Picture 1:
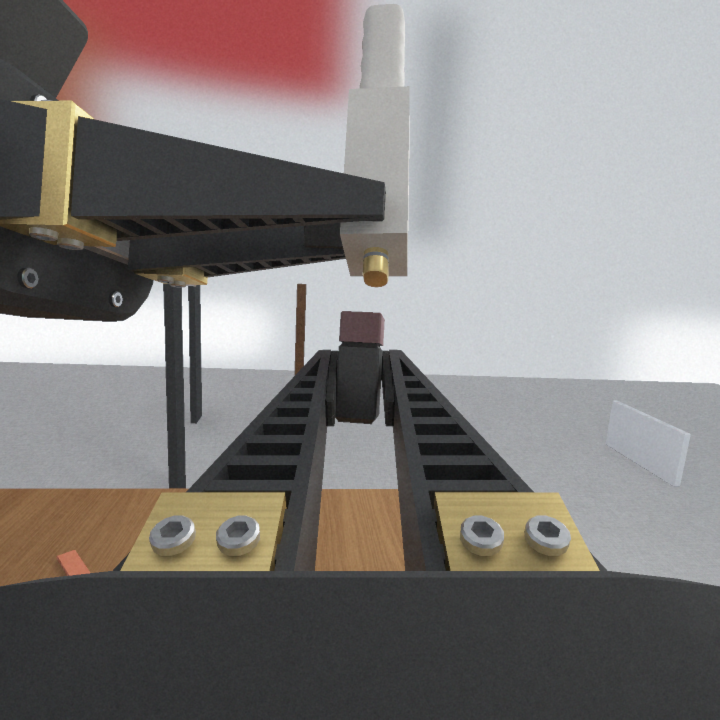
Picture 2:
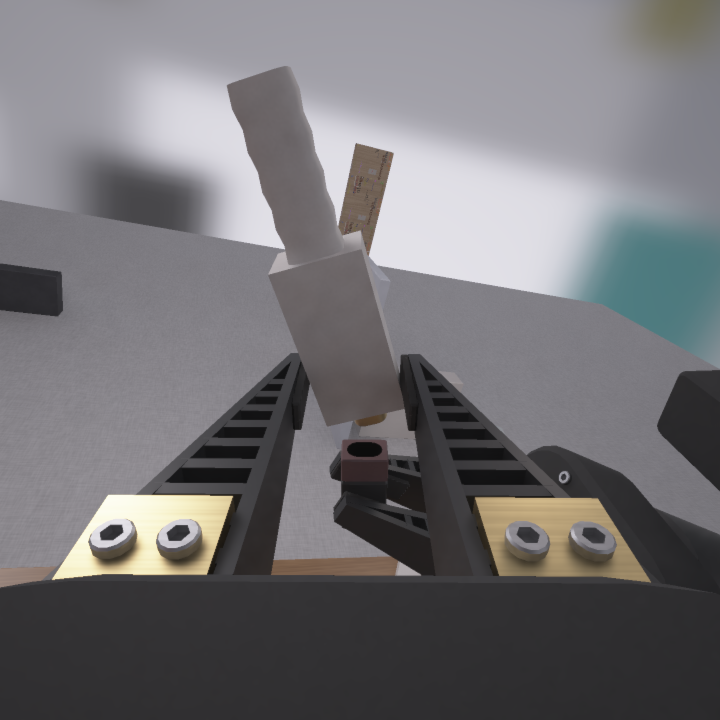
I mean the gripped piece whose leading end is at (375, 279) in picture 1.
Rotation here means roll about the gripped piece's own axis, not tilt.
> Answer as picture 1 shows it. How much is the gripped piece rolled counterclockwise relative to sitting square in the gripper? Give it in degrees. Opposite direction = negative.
-0.4

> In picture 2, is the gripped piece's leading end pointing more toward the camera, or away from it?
away
